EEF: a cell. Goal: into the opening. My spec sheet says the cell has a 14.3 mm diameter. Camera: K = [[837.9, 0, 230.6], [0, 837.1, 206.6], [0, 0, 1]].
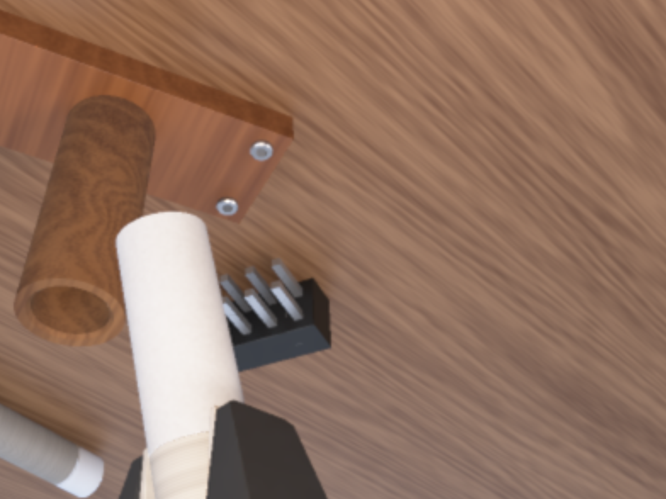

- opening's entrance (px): (69, 314)
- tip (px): (161, 234)
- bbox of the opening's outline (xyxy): [29, 289, 109, 337]
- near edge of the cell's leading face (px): (170, 209)
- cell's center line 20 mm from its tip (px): (183, 351)
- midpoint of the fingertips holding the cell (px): (210, 438)
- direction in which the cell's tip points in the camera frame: [-0.20, -0.83, 0.51]
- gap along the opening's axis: 4.6 mm
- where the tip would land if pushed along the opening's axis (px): (164, 213)

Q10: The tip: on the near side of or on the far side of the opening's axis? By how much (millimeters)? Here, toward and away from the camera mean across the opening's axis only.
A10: 31.1 mm to the near side

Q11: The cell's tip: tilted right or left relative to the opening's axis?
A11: left

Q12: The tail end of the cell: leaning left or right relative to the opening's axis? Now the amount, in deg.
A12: 16.6° right

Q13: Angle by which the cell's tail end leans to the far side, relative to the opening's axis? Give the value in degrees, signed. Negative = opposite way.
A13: 9.6
